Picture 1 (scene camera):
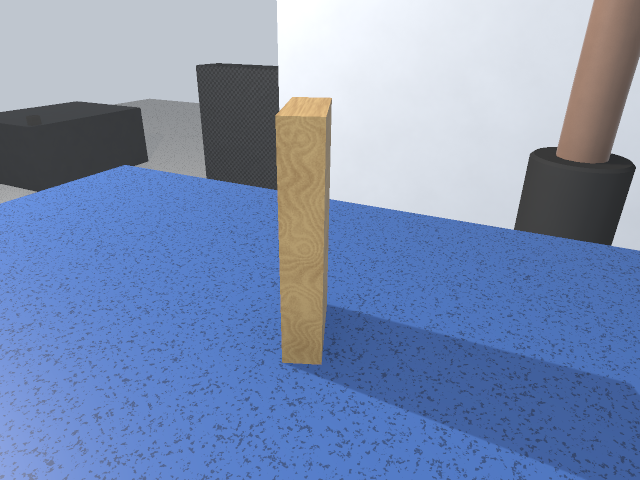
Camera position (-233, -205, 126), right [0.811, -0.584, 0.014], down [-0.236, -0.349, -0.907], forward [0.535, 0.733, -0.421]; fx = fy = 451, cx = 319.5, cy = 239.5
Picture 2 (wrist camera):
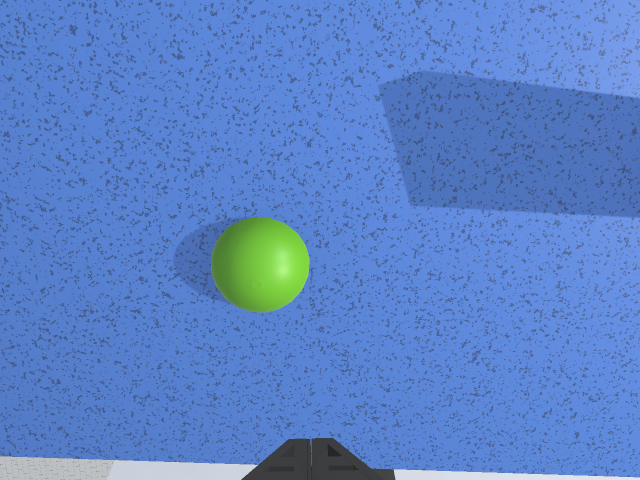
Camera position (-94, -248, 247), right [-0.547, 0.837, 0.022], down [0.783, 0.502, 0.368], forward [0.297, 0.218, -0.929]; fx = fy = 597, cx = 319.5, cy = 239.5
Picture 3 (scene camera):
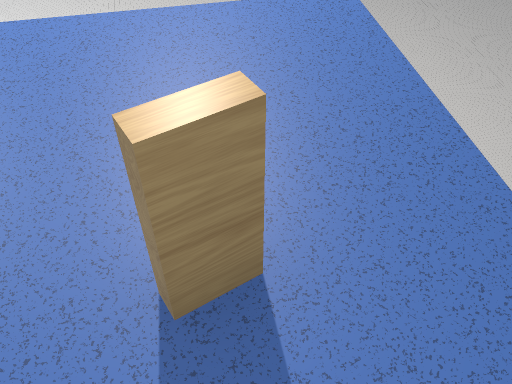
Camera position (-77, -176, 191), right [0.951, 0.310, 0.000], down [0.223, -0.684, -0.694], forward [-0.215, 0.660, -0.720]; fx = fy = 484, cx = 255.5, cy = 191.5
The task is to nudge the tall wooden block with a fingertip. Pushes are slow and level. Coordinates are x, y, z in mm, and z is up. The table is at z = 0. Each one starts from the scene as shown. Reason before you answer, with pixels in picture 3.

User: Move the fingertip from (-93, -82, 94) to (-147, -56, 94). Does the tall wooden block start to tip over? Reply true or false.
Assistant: Center of mass: (203, 210)
Path: (306, 190) to (171, 102)
The push is 94 mm up, and the edge of the base is 9 mm past the center of mass.
Tipping takes table friction over about 0.1, and most tables have more.
Answer: true

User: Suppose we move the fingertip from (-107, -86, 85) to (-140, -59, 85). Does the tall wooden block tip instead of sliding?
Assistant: Center of mass: (203, 210)
Path: (255, 212) to (189, 134)
The push is 85 mm up, and the edge of the base is 8 mm past the center of mass.
Tipping takes table friction over about 0.1, and most tables have more.
Answer: Yes
